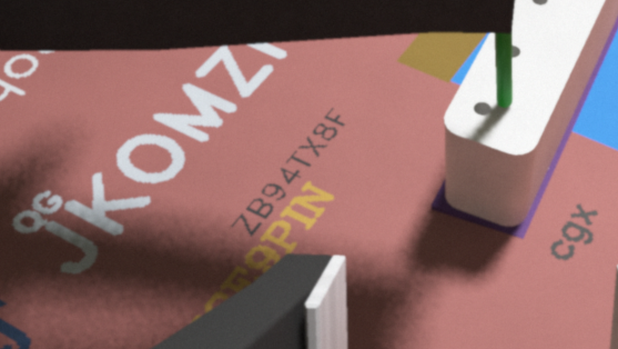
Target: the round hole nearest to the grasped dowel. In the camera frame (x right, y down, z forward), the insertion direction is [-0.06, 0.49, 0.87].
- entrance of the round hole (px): x=482, y=108
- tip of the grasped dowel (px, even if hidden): x=504, y=101
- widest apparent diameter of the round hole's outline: 18 px
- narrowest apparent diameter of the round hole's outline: 14 px
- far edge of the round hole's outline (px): x=482, y=101
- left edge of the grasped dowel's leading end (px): x=497, y=101
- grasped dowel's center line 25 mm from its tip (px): x=503, y=36
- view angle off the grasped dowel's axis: 37.0°
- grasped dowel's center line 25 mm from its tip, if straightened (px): x=510, y=32
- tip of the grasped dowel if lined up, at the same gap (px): x=482, y=105
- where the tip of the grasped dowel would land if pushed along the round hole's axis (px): x=504, y=104
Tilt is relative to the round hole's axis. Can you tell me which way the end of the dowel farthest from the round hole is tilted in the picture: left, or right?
Left
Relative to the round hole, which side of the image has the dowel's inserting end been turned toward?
Right
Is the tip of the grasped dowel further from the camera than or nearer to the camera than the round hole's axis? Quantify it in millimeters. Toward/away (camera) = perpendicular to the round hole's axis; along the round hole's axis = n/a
further, 1.8 mm
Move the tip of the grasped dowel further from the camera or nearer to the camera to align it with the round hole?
nearer
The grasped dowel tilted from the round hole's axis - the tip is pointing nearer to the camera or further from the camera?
further
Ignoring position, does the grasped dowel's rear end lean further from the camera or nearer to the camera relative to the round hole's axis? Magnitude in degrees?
nearer, 3.6°
